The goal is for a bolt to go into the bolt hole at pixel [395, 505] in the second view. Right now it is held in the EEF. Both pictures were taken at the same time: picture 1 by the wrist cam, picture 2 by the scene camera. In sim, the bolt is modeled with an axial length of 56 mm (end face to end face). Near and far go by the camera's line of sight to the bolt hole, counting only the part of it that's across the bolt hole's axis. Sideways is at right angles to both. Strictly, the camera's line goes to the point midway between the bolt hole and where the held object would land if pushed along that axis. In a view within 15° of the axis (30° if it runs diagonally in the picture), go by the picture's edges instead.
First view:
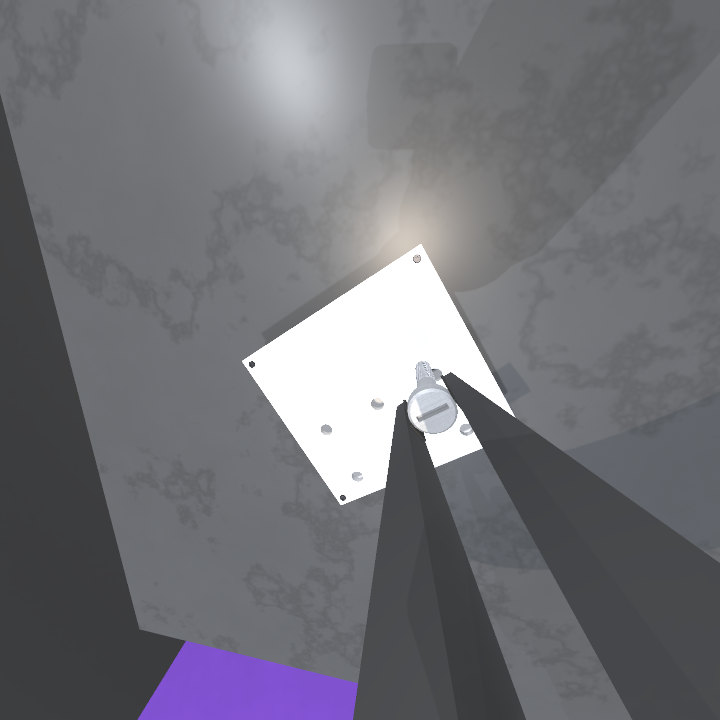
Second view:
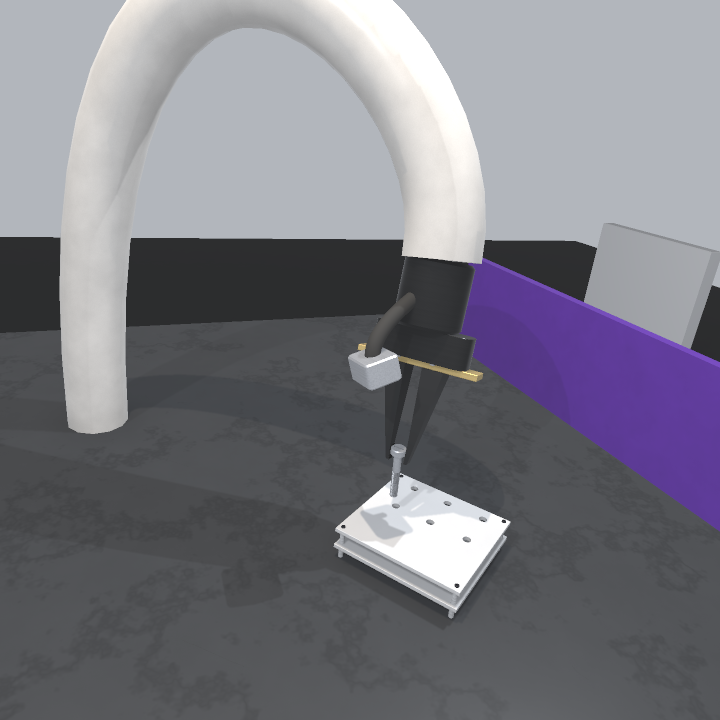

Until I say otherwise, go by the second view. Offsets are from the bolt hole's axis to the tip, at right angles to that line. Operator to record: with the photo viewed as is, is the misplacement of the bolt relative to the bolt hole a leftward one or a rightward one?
Leftward
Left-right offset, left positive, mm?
3.9 mm
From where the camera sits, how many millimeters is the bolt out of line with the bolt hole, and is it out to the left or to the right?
3.9 mm, to the left
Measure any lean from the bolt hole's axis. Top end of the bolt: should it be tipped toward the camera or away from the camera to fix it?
away
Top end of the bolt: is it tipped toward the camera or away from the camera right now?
toward
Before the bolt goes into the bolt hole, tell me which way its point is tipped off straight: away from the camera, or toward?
Away
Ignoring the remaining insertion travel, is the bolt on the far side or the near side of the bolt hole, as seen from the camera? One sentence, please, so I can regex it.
It is on the near side.
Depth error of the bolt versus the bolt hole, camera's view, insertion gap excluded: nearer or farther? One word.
nearer
